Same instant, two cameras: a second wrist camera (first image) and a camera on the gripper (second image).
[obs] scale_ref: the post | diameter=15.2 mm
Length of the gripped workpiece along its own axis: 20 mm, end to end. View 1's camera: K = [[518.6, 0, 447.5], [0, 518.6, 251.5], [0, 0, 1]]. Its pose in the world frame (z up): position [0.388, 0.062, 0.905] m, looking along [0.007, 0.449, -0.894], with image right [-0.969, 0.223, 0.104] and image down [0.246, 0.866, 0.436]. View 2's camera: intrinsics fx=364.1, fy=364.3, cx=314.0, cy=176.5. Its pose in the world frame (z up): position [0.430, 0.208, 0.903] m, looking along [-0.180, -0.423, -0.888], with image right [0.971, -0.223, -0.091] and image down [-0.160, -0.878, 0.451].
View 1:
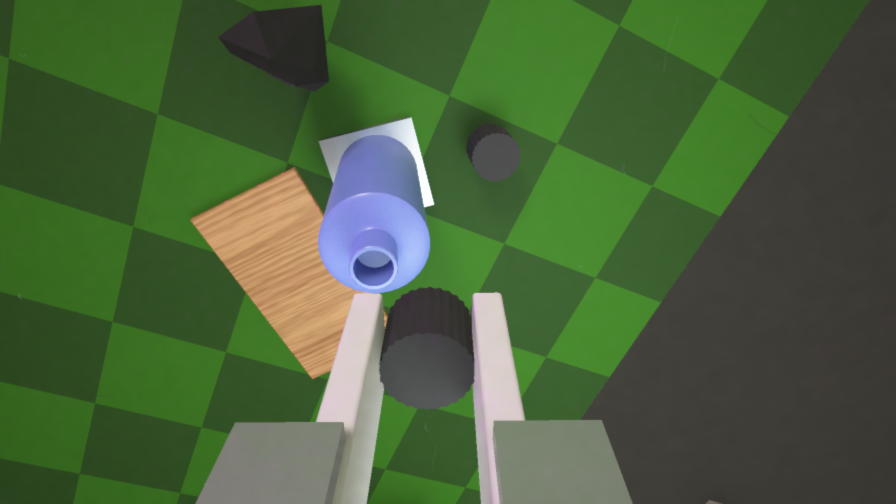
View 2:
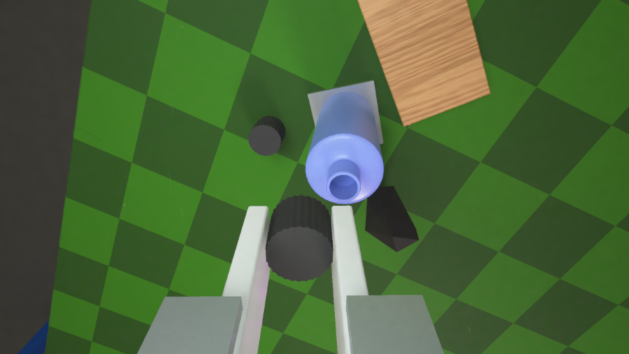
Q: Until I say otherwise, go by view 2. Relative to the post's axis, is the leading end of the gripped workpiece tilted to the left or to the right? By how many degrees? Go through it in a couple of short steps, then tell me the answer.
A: Leading end at (300, 221)
10 mm back along its center line: (300, 237)
If it were straight, that would be at (297, 237)
The difference has a component of 2.8 px to the right
At about 2.91 px/mm, that's 2.8 / 2.91 = 1.0 mm
Its tail end leans asin(1.0 / 10) = 6° that way, so its leading end points to the left
So: 6 deg left
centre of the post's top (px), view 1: (373, 268)
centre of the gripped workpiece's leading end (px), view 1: (429, 323)
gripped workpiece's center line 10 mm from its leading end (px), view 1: (428, 346)
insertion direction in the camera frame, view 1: [-0.10, -0.44, 0.89]
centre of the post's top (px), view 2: (343, 187)
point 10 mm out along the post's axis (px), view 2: (343, 198)
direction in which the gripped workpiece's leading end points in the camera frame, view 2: [-0.01, -0.45, 0.90]
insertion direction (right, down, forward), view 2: [0.09, -0.45, 0.89]
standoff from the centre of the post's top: 29.9 mm
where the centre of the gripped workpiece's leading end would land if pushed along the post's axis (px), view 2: (309, 183)
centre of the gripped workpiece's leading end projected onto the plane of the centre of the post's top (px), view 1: (422, 270)
